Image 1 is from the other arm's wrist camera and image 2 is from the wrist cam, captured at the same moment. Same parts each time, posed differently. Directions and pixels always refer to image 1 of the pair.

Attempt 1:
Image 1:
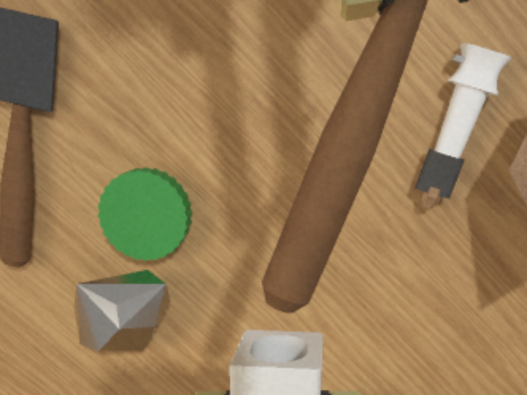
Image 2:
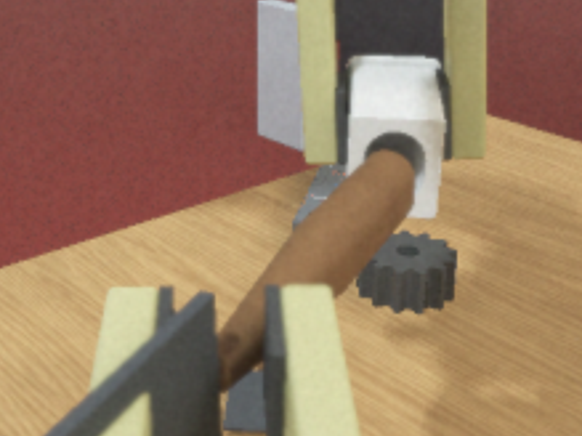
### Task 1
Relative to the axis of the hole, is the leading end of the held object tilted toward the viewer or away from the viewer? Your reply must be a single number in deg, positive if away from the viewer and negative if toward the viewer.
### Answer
2
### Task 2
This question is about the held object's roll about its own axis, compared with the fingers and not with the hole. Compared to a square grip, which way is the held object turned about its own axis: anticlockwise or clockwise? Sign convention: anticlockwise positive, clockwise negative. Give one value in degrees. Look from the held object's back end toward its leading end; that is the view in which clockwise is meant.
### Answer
3
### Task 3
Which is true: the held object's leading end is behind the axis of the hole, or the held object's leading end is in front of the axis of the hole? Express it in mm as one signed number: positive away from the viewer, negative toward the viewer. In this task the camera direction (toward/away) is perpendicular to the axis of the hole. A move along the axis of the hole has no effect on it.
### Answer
-3.2
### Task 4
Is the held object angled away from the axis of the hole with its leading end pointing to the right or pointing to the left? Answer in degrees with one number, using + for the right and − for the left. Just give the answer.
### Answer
-21
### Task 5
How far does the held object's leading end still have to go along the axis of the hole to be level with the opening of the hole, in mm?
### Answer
12.5 mm

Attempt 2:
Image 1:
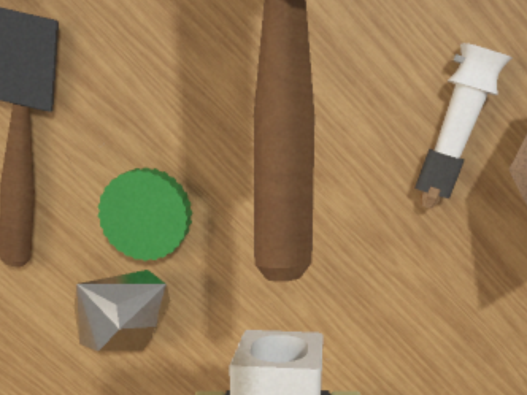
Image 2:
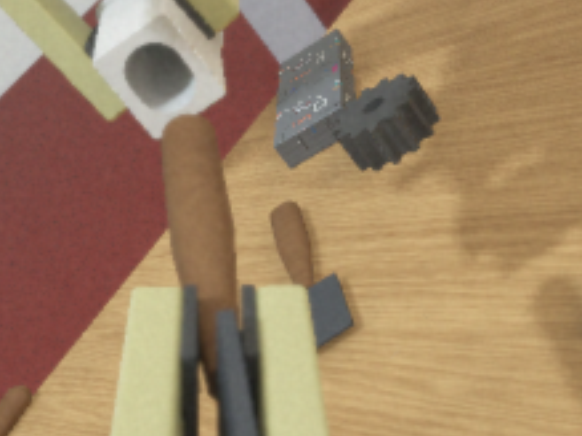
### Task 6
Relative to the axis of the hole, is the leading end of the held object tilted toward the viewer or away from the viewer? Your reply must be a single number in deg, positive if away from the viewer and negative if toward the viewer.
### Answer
-4
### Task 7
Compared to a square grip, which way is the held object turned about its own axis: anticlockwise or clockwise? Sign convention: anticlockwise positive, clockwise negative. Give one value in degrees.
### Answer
0
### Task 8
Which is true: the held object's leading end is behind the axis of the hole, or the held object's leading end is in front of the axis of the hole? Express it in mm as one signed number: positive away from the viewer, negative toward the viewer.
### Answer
10.2
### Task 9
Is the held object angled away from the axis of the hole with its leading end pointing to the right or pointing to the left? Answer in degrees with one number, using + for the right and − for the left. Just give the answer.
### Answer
0
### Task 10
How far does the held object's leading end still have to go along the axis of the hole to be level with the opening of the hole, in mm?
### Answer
15.4 mm

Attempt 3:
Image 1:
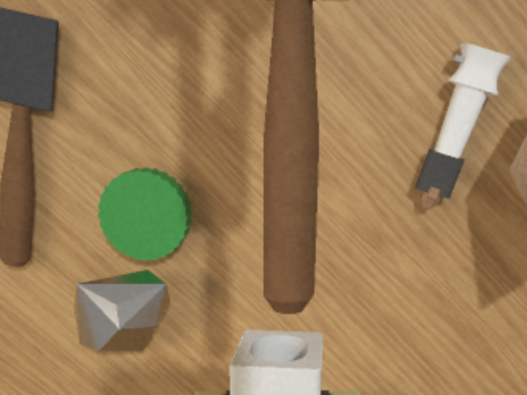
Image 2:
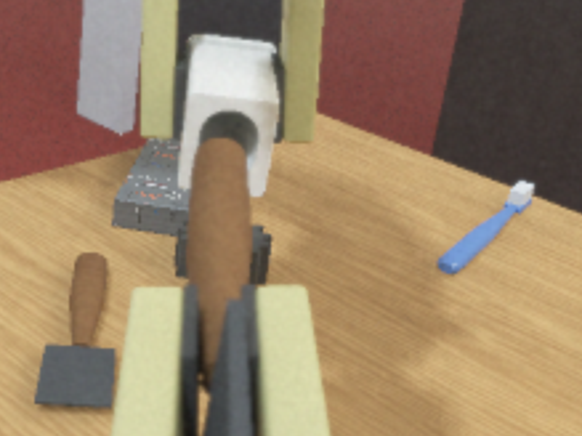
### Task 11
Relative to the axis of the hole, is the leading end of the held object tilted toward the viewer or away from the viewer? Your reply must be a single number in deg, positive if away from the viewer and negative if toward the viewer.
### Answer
0
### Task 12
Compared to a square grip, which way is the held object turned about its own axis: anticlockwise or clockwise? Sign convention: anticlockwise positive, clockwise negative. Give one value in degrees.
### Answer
-9
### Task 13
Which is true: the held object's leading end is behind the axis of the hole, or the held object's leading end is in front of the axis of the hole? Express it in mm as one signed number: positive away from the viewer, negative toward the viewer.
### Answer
-0.2
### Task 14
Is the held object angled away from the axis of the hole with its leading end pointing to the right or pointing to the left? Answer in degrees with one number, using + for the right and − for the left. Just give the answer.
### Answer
0
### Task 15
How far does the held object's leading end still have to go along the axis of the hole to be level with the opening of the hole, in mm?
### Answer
10.7 mm

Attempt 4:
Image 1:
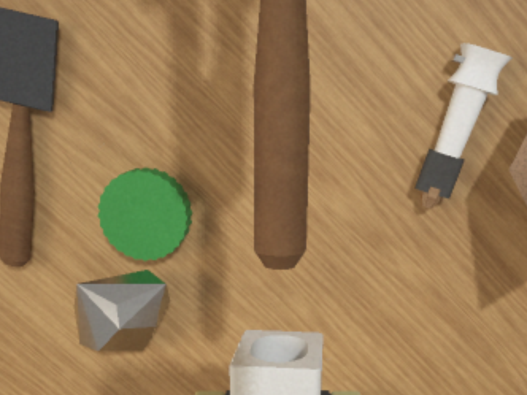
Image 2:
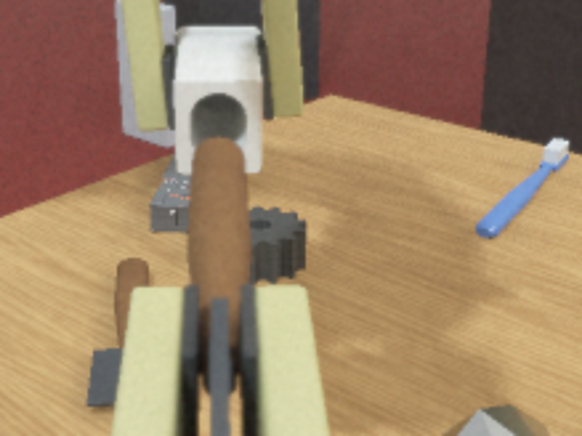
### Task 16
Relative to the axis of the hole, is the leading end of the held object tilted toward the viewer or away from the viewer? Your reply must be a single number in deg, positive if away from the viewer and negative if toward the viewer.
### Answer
0
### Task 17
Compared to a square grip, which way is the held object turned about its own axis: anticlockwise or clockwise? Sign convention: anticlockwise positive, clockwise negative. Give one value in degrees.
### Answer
0
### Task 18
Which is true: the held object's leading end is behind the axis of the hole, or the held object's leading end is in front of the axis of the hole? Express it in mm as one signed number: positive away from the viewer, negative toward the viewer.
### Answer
0.0
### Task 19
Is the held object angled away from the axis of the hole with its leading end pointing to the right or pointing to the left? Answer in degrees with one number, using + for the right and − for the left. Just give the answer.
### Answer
0
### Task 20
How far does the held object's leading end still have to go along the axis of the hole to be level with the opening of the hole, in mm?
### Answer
21.4 mm

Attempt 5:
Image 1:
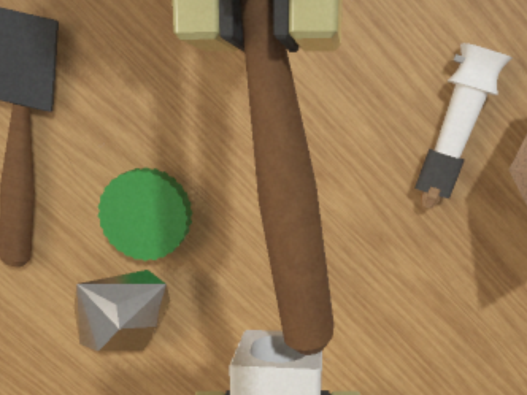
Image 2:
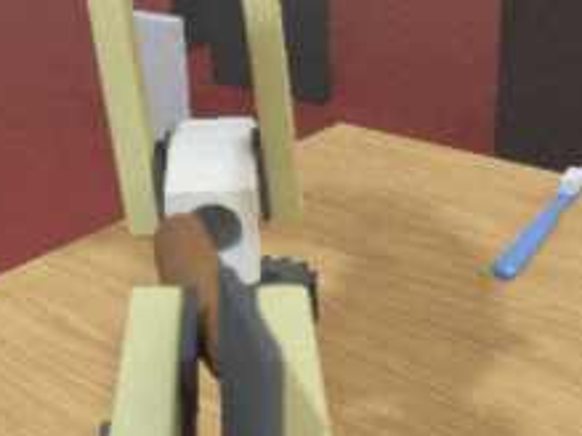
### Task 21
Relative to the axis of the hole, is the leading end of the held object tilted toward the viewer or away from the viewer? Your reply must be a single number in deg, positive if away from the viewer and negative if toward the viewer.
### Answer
15
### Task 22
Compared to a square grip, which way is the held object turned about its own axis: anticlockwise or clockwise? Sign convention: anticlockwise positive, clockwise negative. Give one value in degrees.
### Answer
1
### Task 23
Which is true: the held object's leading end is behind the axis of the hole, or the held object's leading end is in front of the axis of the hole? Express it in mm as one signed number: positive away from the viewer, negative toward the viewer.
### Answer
-0.3
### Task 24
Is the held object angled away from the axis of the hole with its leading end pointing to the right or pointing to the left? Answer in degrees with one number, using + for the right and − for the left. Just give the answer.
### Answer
9
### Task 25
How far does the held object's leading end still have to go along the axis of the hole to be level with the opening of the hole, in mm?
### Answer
1.6 mm

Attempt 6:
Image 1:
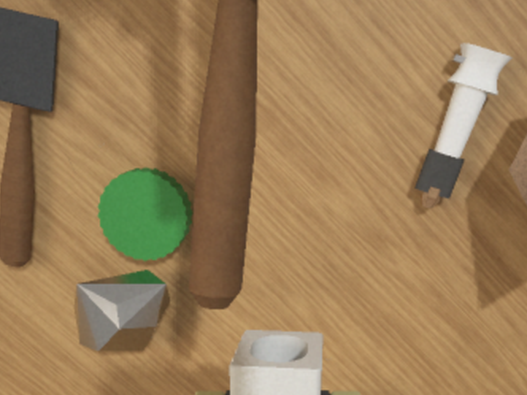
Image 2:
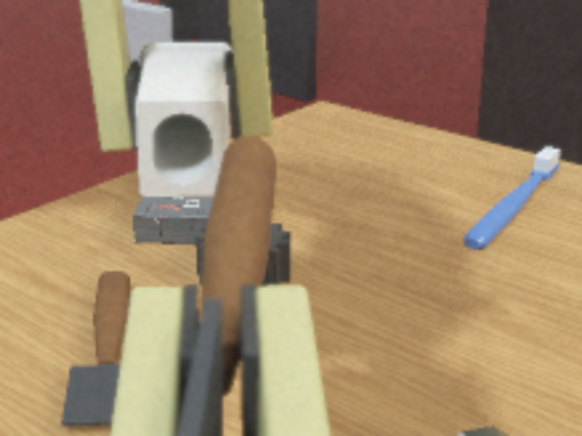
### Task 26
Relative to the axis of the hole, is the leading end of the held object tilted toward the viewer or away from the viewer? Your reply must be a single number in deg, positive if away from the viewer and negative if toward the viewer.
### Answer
1
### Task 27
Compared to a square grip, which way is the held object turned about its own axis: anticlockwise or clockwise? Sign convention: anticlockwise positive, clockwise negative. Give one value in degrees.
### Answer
0
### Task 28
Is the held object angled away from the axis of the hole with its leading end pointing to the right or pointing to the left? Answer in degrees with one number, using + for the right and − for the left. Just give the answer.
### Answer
-6
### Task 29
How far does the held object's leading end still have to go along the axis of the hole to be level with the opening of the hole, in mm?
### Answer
11.7 mm
